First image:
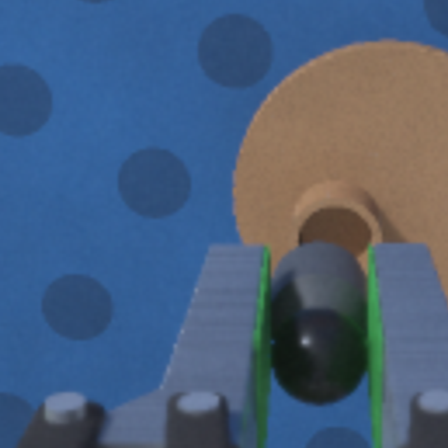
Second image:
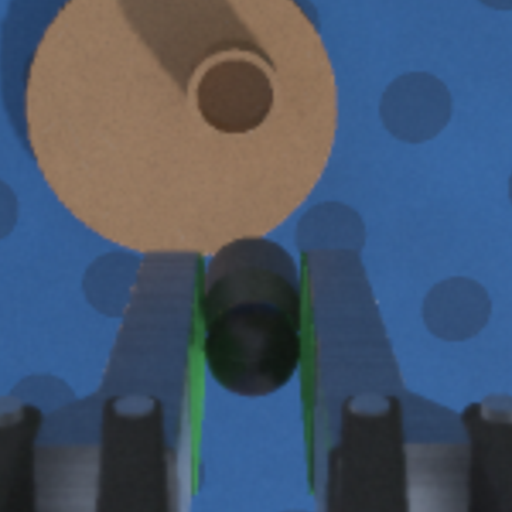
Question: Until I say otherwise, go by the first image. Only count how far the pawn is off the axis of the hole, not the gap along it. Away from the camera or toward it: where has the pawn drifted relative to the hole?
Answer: Toward it
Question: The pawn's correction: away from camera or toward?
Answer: Away from the camera.
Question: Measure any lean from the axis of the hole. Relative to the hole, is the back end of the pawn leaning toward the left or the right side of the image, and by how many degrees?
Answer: Toward the right side, 2 degrees
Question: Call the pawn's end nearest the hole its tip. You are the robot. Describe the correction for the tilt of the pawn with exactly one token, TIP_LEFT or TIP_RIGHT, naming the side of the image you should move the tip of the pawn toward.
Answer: TIP_RIGHT
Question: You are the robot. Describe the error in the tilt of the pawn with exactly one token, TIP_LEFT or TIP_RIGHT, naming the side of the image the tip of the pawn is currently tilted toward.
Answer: TIP_LEFT
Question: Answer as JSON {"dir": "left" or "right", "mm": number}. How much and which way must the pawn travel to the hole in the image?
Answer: {"dir": "right", "mm": 2.5}
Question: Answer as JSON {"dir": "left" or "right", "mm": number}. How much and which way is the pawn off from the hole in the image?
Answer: {"dir": "left", "mm": 2.5}
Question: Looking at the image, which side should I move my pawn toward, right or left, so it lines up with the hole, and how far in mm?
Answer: Right, 2.5 mm
